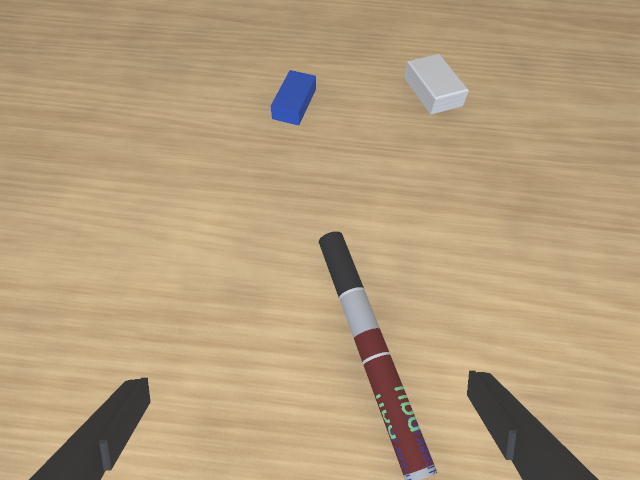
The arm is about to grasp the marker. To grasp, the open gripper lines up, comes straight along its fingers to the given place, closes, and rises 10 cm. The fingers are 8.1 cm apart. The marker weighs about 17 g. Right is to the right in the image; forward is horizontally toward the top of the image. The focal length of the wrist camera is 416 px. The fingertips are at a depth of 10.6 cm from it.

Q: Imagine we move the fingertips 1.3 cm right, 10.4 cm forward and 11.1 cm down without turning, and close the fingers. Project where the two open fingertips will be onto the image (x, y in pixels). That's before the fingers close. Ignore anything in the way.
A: (266, 246) and (399, 244)

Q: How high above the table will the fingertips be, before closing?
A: 1.7 cm

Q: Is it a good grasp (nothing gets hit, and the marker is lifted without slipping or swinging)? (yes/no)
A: no
